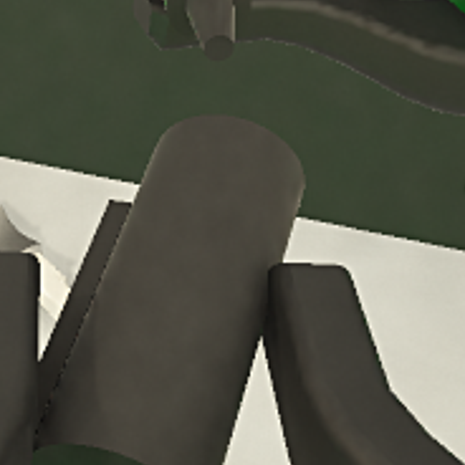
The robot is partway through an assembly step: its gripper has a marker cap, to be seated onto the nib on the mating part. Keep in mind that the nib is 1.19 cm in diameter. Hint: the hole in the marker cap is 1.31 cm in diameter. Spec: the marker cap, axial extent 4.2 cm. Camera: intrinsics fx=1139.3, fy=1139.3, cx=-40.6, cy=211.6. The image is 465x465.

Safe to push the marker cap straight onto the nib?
No. Tilt the marker cap's rear end 21.3° right and 4.8° to the near side, pivoting on its leading end. Shift the marker cap 1.8 mm right and 4.9 mm to the near side. Then push it straight on.
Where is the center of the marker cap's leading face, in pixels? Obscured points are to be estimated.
(228, 169)
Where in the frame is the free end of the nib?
(218, 48)
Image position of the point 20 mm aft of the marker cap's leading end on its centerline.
(179, 307)
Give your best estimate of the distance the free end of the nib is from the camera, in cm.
14.0 cm
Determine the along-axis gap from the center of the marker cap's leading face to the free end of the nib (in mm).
17.4
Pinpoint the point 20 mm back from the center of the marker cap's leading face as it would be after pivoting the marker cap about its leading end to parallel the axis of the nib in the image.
(253, 292)
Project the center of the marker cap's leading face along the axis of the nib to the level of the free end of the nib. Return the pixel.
(211, 85)
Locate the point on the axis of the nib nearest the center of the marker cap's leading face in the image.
(237, 130)
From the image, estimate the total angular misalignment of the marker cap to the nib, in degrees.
21.8
